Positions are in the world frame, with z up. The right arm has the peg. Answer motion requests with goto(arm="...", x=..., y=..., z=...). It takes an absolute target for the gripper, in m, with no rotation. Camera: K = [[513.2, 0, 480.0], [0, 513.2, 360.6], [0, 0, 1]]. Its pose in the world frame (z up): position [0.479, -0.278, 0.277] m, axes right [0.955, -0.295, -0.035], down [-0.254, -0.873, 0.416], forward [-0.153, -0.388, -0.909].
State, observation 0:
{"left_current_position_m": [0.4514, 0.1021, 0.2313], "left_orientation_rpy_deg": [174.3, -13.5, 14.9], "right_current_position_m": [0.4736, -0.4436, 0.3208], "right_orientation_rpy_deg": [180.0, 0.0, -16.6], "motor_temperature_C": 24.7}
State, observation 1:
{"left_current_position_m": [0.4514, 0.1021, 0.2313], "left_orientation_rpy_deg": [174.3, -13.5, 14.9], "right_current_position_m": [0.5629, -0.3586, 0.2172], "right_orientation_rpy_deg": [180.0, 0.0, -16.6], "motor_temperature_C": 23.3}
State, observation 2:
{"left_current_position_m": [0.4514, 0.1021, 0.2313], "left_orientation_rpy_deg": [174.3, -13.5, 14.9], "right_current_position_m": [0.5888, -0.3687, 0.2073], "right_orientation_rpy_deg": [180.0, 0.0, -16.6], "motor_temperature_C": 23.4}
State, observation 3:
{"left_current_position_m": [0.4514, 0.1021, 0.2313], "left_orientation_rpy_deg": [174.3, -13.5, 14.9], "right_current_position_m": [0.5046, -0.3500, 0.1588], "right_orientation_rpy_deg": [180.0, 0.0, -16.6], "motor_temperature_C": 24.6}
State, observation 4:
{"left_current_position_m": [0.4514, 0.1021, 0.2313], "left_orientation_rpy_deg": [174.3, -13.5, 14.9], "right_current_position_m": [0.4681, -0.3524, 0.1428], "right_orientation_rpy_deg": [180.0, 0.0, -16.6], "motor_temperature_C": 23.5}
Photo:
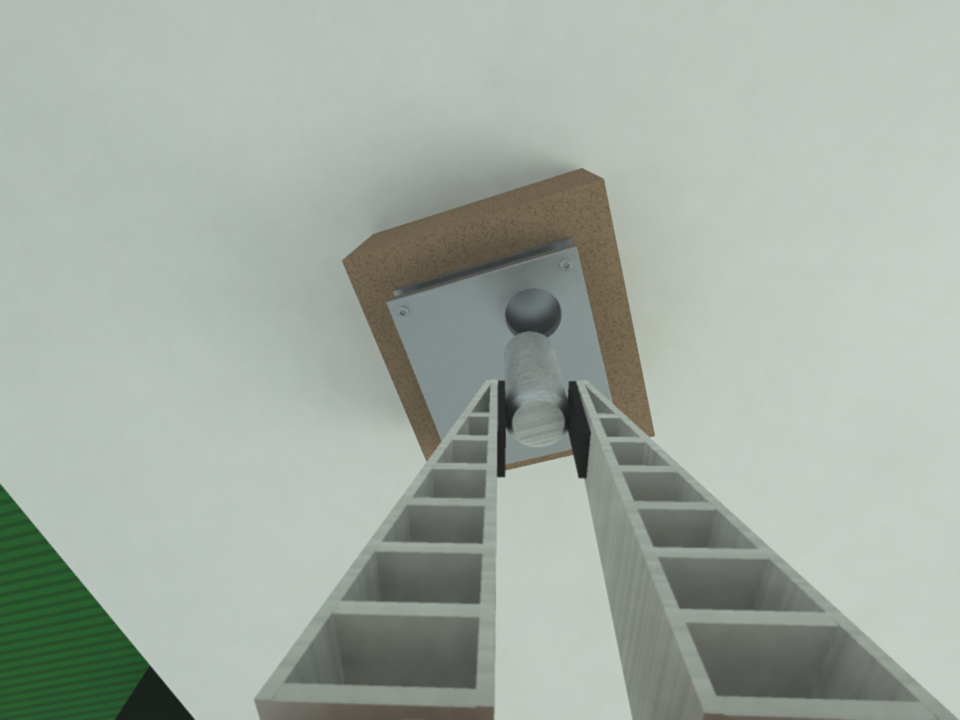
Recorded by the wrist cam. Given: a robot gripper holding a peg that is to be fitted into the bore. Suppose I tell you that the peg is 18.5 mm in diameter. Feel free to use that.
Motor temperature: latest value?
23.5 C

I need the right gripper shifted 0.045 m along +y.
goto(arm="right", x=0.4681, y=-0.3074, z=0.1428)
